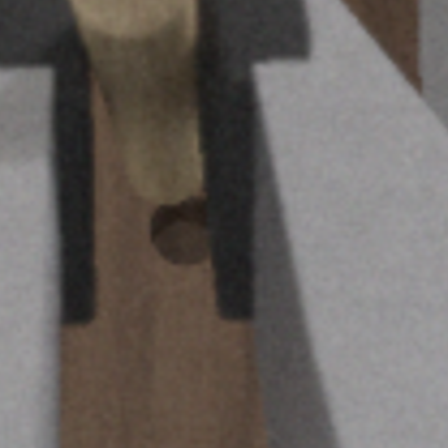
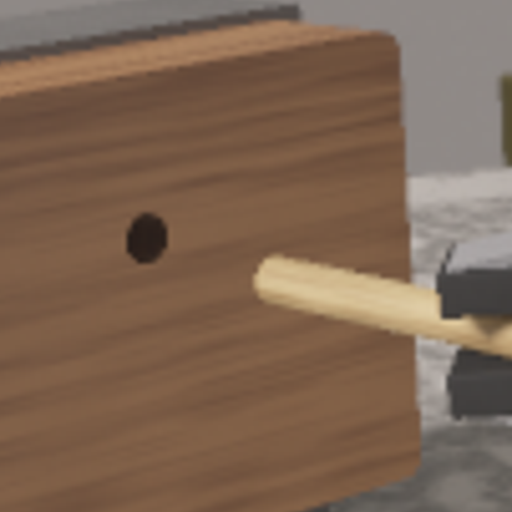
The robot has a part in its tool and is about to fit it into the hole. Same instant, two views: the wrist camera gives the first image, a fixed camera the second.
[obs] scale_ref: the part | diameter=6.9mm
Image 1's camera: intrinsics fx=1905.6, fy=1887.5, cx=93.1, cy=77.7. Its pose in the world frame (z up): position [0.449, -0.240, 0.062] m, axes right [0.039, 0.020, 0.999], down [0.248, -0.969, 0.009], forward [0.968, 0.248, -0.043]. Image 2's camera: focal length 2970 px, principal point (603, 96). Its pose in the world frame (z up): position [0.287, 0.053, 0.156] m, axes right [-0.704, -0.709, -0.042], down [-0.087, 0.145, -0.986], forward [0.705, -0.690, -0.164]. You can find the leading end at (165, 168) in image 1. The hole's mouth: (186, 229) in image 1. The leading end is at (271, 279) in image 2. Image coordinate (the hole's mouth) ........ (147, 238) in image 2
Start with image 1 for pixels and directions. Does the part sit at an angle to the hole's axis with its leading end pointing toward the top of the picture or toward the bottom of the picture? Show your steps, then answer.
Leading end at (165, 168)
50 mm back along its center line: (143, 52)
If it were straight, that would be at (163, 16)
The difference has a component of 35.4 px toward the bottom of the picture
At about 14.53 px/mm, that's 35.4 / 14.53 = 2.4 mm
Its tail end leans asin(2.4 / 50) = 3° that way, so its leading end points toward the top of the picture
=> Up
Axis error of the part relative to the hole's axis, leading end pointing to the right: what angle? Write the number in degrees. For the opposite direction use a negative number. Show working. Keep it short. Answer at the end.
Leading end at (165, 168)
50 mm back along its center line: (143, 52)
If it were straight, that would be at (163, 16)
The difference has a component of 20.5 px to the left
At about 15.25 px/mm, that's 20.5 / 15.25 = 1.3 mm
Its tail end leans asin(1.3 / 50) = 1° that way, so its leading end points to the right
=> 1
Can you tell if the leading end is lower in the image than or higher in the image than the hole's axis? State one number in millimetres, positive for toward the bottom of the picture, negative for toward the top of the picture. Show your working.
Leading end at (165, 168), hole at (186, 229)
Gap along the axis ≈ 30.4 mm
Pushed straight in, it lands at (166, 226)
Its miss has a component of 3.8 px toward the top of the picture
Scale that way ≈ 9.19 px/mm
Offset = 3.8 / 9.19 = 0.4 mm
=> -0.4
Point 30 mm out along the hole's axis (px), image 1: (188, 174)
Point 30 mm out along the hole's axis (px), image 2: (270, 263)
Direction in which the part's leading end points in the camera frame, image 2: [-0.74, -0.11, 0.67]
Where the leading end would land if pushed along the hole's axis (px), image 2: (145, 252)
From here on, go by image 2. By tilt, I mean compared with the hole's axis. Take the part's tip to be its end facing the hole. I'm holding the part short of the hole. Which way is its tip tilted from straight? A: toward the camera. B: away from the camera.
A
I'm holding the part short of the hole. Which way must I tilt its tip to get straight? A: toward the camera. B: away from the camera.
B
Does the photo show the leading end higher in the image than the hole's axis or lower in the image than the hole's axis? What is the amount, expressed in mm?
2.1 mm lower
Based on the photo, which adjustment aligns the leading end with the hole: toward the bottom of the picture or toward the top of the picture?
Up
